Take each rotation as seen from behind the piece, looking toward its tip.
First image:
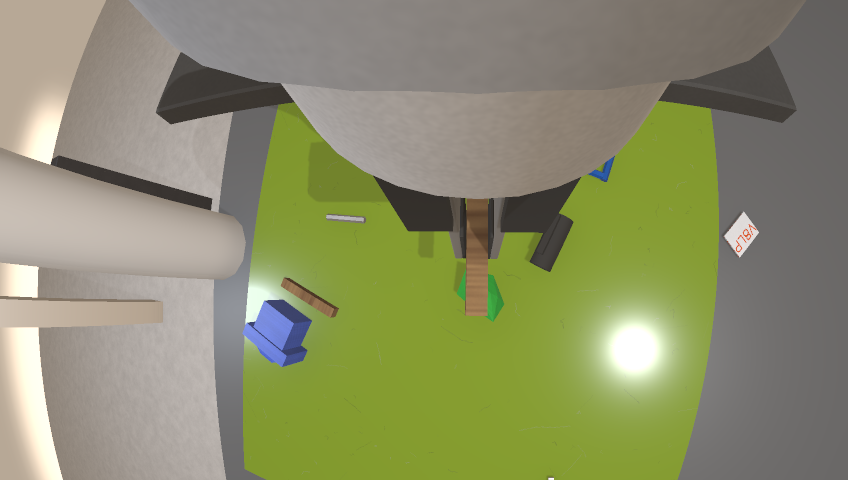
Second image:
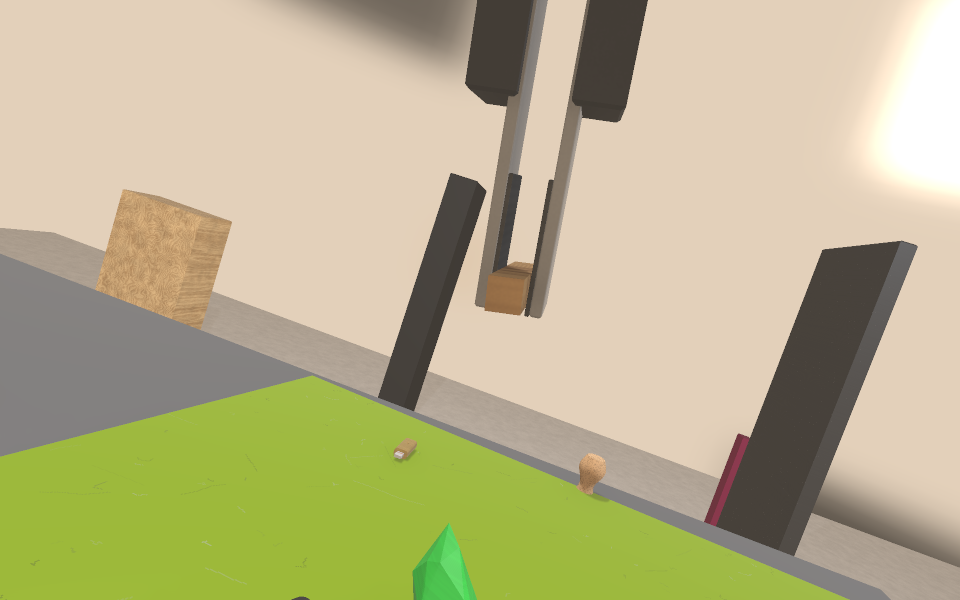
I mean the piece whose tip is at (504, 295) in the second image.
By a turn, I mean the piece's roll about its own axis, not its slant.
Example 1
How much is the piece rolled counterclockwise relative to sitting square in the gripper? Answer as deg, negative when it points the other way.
-3
